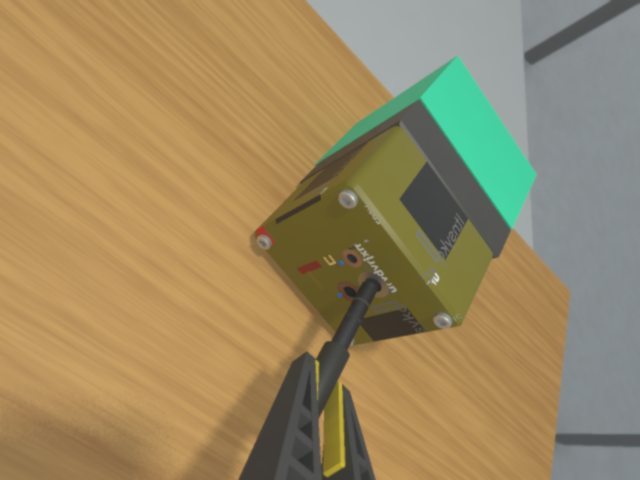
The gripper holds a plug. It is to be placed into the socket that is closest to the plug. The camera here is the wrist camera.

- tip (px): (370, 285)
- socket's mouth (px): (373, 284)
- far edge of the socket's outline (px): (369, 289)
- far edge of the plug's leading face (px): (368, 288)
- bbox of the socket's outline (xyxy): [364, 277, 381, 291]
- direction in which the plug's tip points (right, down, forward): [0.44, -0.67, 0.60]

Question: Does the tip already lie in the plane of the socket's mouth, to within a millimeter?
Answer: yes
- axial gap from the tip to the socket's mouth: 0 mm
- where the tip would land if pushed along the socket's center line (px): (371, 284)
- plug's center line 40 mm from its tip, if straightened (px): (316, 366)

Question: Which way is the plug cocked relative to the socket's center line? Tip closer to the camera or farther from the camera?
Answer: closer

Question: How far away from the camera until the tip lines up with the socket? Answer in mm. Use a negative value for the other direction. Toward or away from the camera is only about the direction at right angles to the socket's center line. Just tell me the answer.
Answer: -1
